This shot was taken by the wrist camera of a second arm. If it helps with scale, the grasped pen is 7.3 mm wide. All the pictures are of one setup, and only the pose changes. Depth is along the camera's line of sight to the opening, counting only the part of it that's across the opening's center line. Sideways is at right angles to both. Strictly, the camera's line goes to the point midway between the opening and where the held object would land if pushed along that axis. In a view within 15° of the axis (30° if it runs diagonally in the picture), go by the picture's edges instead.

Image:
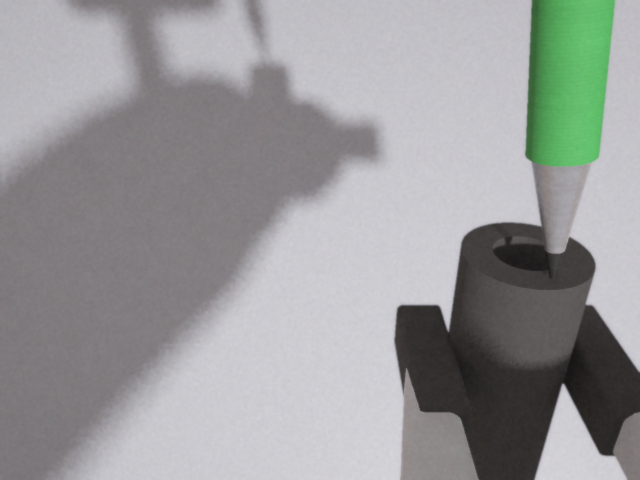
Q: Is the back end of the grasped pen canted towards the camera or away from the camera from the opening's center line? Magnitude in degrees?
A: 0°
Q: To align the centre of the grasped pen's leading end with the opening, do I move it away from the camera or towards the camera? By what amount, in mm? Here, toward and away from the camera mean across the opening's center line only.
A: away, 4.8 mm
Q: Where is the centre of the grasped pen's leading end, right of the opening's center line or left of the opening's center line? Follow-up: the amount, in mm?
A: right, 3.6 mm

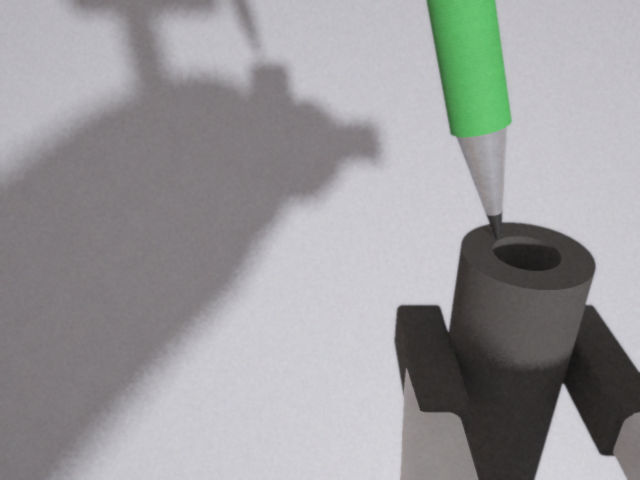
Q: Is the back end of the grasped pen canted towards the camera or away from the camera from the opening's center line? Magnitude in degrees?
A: away, 1°
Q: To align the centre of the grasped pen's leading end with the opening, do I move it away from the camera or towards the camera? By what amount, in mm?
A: towards, 2.0 mm
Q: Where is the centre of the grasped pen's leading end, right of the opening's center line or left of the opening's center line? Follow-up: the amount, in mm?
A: left, 3.8 mm

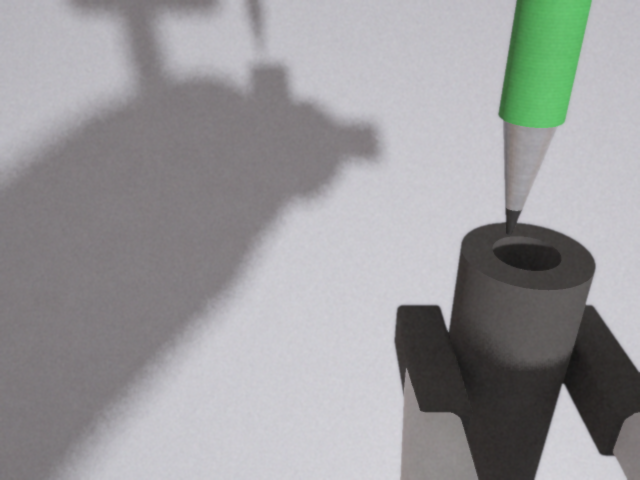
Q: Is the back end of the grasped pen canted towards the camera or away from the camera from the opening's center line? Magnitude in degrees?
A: 0°
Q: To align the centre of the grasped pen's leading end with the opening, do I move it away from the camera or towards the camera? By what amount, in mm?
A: towards, 0.4 mm
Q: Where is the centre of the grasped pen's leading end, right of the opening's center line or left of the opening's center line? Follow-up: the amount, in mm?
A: left, 2.5 mm

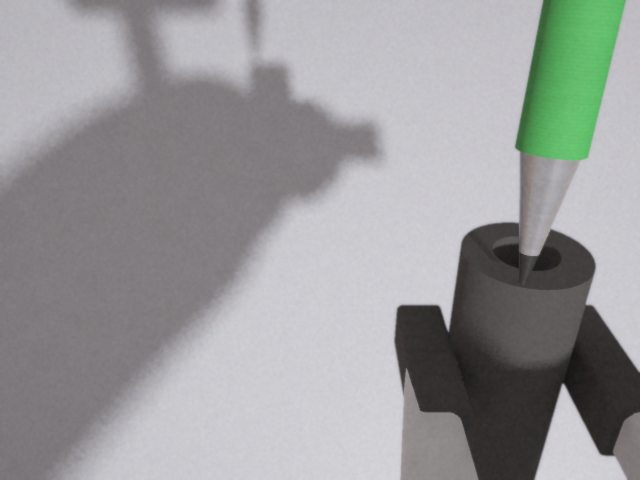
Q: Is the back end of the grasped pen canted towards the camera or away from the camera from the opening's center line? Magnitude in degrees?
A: away, 10°
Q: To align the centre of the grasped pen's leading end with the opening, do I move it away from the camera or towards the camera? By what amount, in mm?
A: away, 8.5 mm
